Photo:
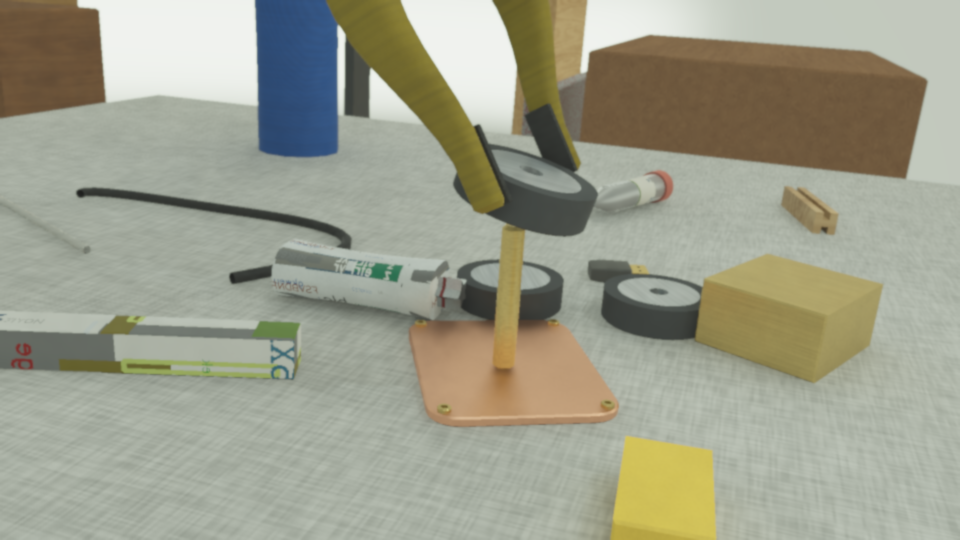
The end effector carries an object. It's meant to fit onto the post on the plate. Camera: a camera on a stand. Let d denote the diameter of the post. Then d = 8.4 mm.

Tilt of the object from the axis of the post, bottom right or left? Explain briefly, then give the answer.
Bottom at (518, 206)
10 mm back along its center line: (528, 179)
If it were straight, that would be at (520, 178)
The difference has a component of 7.5 px right
At about 2.9 px/mm, that's 7.5 / 2.9 = 2.6 mm
Its top leans asin(2.6 / 10) = 15° that way, so its bottom points left
Answer: Left
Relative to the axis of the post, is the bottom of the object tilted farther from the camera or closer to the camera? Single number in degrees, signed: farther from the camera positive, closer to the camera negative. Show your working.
If it were straight, the object would be seen about 76° from end-on
It's seen about 74° from end-on
Its top leans 76 - 74 = 2° closer to the camera, so its bottom points farther from the camera
Answer: 2
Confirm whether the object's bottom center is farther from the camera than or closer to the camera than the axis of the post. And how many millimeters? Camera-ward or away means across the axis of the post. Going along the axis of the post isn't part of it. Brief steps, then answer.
Bottom at (518, 206), post at (514, 224)
Gap along the axis ≈ 7.2 mm
Pushed straight on, it lands at (517, 225)
Its miss has a component of 0.9 px closer to the camera
Scale that way ≈ 0.75 px/mm
Offset = 0.9 / 0.75 = 1.2 mm
Answer: Closer, 1.2 mm
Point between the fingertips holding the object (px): (534, 190)
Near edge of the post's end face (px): (513, 226)
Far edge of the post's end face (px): (514, 222)
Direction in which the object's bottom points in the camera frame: [-0.31, 0.88, 0.37]
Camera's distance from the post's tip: 30.5 cm
